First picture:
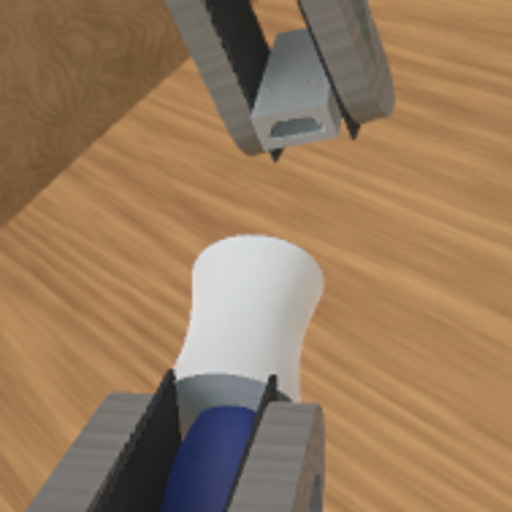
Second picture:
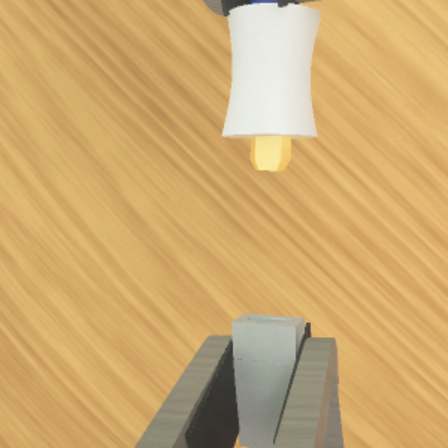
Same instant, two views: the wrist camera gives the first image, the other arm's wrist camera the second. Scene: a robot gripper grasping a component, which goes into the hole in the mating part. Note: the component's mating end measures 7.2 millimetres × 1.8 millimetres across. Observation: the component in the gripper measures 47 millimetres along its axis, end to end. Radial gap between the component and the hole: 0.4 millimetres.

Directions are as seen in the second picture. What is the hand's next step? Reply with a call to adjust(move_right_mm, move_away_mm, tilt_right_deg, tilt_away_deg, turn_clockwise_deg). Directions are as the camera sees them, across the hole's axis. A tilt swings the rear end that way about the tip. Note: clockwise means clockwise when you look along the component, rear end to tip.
adjust(-0.2, 0.1, 0, 0, 0)
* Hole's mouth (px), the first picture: [294, 127]
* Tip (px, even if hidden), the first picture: [264, 248]
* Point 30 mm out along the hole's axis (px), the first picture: [261, 273]
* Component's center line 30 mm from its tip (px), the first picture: [222, 443]
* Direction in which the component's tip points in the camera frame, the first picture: [0.03, -0.68, 0.73]
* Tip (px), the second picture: [268, 170]
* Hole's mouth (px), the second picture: [268, 319]
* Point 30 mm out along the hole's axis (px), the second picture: [268, 144]
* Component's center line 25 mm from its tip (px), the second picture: [273, 24]
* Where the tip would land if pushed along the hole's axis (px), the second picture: [269, 319]
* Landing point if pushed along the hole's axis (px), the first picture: [292, 127]
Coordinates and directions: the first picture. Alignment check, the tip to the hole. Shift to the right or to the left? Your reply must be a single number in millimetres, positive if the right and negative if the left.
0.2
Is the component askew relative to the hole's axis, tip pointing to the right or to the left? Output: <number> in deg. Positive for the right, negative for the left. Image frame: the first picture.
0
